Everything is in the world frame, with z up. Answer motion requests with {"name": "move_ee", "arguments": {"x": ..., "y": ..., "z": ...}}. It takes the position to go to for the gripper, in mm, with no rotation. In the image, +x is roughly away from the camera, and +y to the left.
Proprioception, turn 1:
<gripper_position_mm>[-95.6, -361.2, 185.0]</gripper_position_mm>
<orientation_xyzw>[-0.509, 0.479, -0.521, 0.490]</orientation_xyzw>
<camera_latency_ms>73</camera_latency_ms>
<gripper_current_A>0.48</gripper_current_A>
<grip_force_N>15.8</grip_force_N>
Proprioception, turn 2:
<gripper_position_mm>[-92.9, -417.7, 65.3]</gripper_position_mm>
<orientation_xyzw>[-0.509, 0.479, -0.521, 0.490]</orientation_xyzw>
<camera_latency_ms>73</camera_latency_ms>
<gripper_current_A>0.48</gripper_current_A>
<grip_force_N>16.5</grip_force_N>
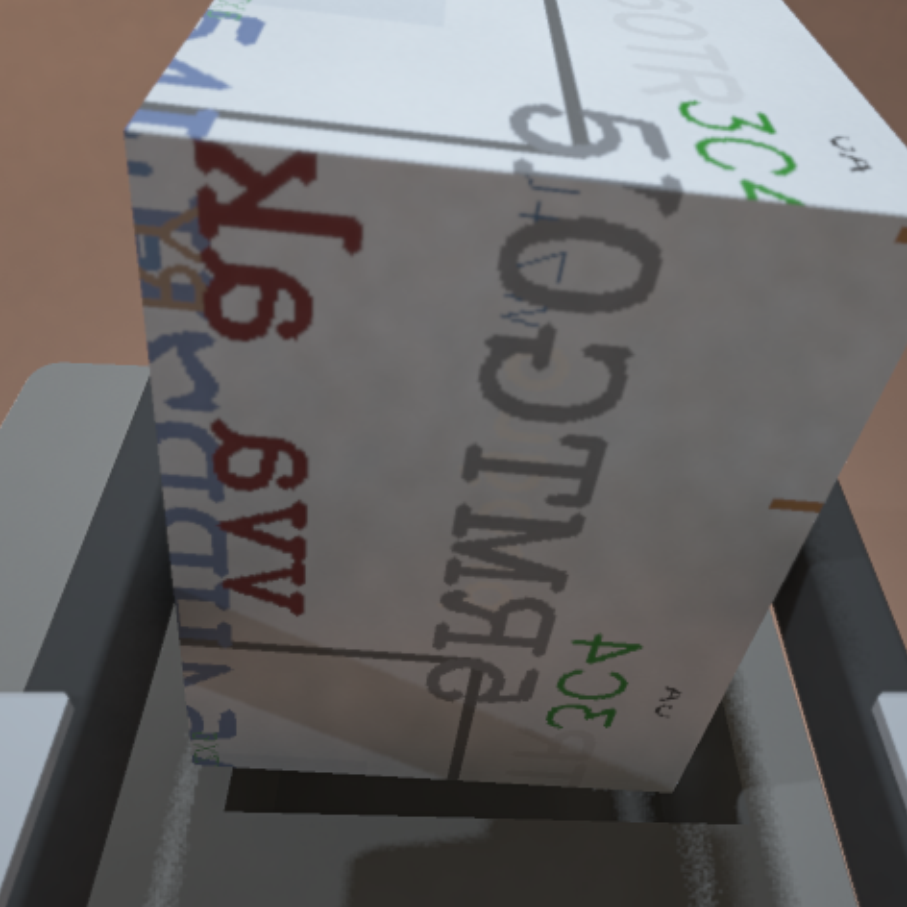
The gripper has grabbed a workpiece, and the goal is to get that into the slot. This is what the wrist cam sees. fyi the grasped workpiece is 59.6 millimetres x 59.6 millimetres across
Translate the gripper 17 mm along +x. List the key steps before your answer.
Now at [-92.9, -417.7, 65.3]
Move by [17.0, 0.0, 0.0]
x: -92.9 + 17.0 = -75.9
y: -417.7 + 0.0 = -417.7
z: 65.3 + 0.0 = 65.3
=> {"name": "move_ee", "arguments": {"x": -75.9, "y": -417.7, "z": 65.3}}
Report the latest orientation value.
[-0.509, 0.479, -0.521, 0.490]
